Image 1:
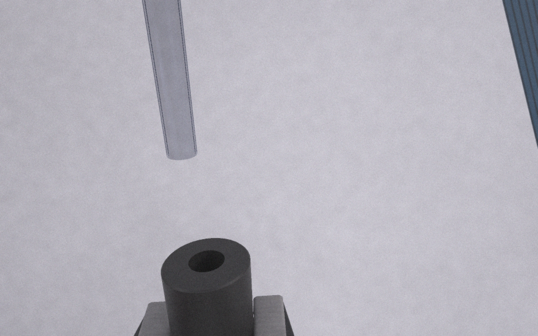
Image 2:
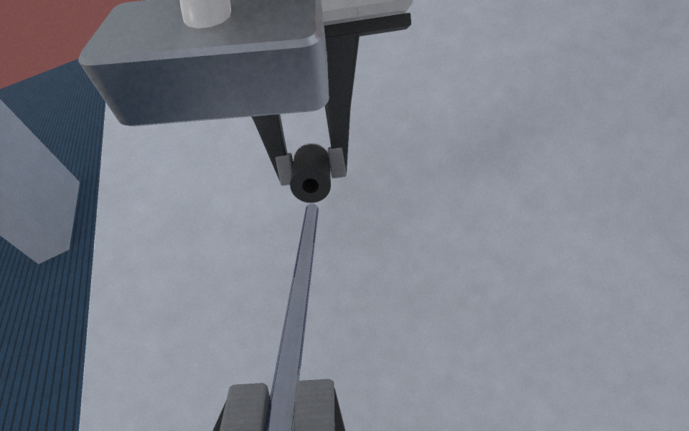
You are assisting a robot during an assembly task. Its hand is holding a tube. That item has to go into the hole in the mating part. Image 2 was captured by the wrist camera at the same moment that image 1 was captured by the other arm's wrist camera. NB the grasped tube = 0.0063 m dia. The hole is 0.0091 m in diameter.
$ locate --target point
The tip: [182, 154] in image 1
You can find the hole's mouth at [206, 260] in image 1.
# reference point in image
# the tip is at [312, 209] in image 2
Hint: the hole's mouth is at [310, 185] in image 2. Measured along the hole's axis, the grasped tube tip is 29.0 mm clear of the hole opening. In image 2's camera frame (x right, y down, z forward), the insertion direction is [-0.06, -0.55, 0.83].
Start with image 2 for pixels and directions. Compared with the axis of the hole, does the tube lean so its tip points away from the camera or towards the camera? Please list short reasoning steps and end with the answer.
If it were straight, the tube would be seen about 33° from end-on
It's seen about 26° from end-on
Its tail end leans 33 - 26 = 7° towards the camera, so its tip points away from the camera
Answer: Away

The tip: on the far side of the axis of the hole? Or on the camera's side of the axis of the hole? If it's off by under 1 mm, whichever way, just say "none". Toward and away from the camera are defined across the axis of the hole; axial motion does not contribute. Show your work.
Image 2: tip at [312, 209], hole at [310, 185]
Image 1: tip at [182, 154], hole at [206, 260]
Let g be the gap along the axis, d the offset away from image 2's camera, and s the offset to the right in image 2
s ≈ 1.5 mm
In image 2 it looks 11.2 mm out along the axis: 0.48 g + 0.88 d - 0.01 s = 11.2
In image 1 it looks 22.5 mm out along the axis: 0.82 g + 0.51 d + 0.24 s = 22.5
Solving: g = 28.9 mm, d = -3.0 mm
Answer: Camera's side

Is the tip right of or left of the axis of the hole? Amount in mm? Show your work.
Tip at [312, 209], hole at [310, 185]
Gap along the axis ≈ 29.0 mm
Pushed straight in, it lands at [313, 180]
Its miss has a component of 2.7 px right
Scale that way ≈ 1.85 px/mm
Offset = 2.7 / 1.85 = 1.5 mm
Answer: Right, 1.5 mm

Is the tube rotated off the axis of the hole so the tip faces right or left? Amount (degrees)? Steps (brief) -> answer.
Tip at [312, 209]
50 mm back along its center line: [302, 271]
If it were straight, that would be at [308, 283]
The difference has a component of 6.5 px left
At about 2.79 px/mm, that's 6.5 / 2.79 = 2.3 mm
Its tail end leans asin(2.3 / 50) = 3° that way, so its tip points right
Answer: Right, 3°
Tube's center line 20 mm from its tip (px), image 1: [168, 54]
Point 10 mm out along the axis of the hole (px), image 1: [203, 225]
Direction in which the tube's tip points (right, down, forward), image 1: [-0.01, 0.90, 0.43]
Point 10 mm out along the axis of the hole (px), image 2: [309, 195]
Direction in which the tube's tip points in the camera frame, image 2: [-0.02, -0.45, 0.89]
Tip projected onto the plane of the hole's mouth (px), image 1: [196, 268]

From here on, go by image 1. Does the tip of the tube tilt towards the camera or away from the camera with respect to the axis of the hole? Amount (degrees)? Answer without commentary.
Away, 7°

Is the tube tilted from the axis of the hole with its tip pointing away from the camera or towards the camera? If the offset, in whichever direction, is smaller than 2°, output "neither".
Away
